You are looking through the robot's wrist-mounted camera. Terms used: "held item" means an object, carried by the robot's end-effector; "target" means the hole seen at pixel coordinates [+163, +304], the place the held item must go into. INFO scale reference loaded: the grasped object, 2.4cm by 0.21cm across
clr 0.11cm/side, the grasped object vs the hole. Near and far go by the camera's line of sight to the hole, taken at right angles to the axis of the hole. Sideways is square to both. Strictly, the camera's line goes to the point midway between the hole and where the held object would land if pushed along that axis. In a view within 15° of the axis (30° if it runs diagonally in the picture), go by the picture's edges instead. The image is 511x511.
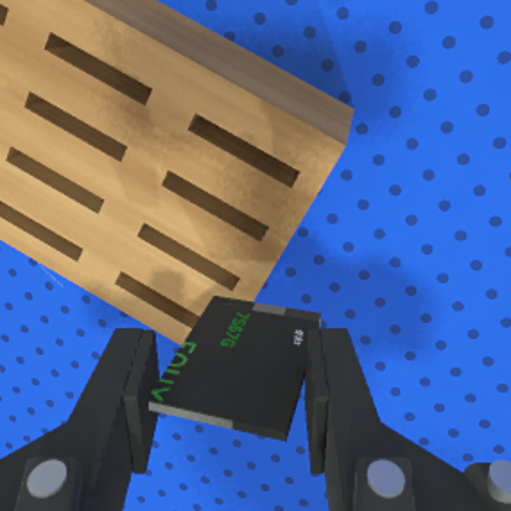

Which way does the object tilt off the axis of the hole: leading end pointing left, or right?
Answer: right
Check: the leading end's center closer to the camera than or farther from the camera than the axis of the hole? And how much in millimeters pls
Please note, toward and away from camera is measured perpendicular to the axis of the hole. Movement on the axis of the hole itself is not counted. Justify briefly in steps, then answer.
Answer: Leading end at (266, 307), hole at (163, 304)
Gap along the axis ≈ 8.5 mm
Pushed straight in, it lands at (273, 287)
Its miss has a component of 68.3 px closer to the camera
Scale that way ≈ 3.57 px/mm
Offset = 68.3 / 3.57 = 19.1 mm
Answer: closer, 19.1 mm
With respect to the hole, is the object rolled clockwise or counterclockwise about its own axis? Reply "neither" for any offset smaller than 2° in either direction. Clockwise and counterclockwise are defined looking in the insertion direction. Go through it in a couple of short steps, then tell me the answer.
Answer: Across its leading end, its midline runs from (214, 298) to (321, 316)
Matched to the hole, that would run from (219, 278) to (314, 337)
So it's rolled about 26° counterclockwise
Answer: counterclockwise
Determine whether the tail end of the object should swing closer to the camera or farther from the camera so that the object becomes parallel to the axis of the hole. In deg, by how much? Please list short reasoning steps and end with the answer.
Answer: If it were straight, the object would be seen about 34° from end-on
It's seen about 38° from end-on
Its tail end leans 38 - 34 = 4° farther from the camera, so its leading end points closer to the camera
Answer: closer, 4°
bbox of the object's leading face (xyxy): [214, 294, 321, 321]
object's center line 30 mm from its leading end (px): (218, 411)
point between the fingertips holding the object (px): (232, 364)
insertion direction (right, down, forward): [0.20, -0.27, 0.94]
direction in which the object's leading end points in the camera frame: [0.27, -0.31, 0.91]
